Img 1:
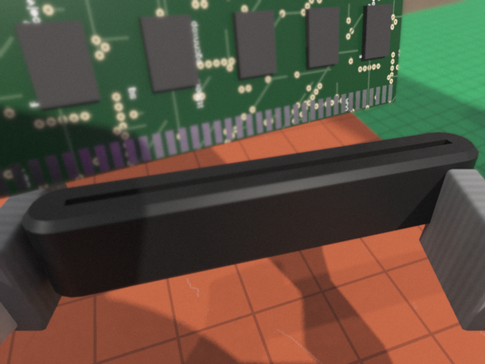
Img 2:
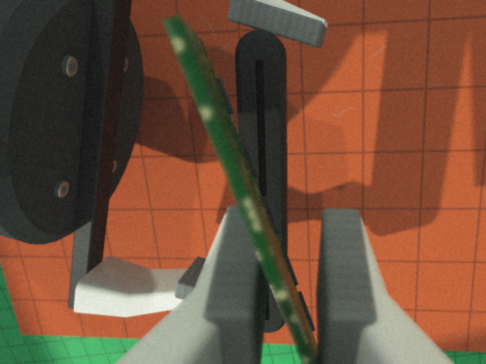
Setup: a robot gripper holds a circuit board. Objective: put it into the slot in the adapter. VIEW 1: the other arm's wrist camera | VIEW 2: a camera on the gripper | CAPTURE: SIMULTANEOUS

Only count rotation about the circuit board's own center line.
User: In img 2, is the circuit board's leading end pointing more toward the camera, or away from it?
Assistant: Away

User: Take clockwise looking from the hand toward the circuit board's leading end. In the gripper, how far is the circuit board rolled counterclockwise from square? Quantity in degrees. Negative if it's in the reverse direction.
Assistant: 20.0

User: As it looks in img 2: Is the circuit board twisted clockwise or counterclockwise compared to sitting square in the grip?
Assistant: Counterclockwise
